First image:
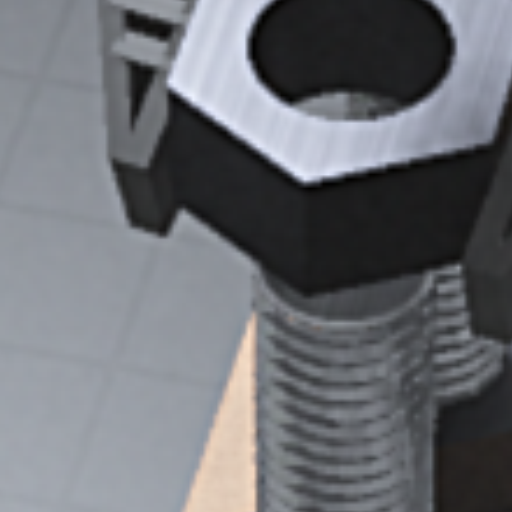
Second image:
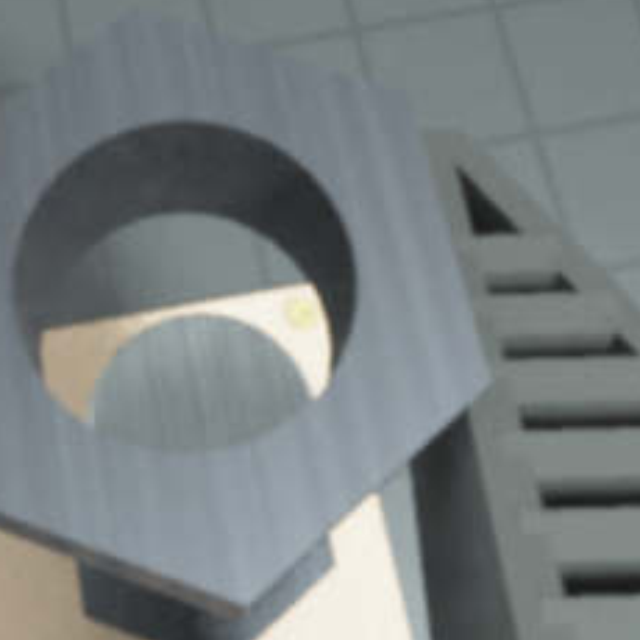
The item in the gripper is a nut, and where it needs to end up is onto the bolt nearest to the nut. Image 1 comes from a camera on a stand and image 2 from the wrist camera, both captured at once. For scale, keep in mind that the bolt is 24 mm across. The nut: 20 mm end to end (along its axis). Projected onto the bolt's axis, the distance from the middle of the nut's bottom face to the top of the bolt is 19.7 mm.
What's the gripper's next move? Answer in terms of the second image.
Move the nut 1.8 mm right and 2.7 mm down in the image. Then slide it straight on.
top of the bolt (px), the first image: (344, 256)
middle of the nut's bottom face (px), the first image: (350, 166)
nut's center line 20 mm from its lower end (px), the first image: (350, 48)
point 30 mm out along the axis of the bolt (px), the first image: (345, 87)
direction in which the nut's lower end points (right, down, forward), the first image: [0.01, 0.64, 0.76]
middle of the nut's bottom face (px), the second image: (184, 348)
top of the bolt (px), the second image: (203, 423)
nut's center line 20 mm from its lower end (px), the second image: (184, 279)
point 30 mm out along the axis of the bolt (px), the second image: (208, 349)
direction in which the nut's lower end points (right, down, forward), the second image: [0.01, 0.40, 0.92]
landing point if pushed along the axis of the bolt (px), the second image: (185, 396)
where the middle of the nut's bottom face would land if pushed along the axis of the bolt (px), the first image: (349, 275)

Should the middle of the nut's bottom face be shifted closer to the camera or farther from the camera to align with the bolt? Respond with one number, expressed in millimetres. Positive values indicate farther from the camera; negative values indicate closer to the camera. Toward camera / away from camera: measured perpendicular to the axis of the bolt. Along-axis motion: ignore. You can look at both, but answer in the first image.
3.2
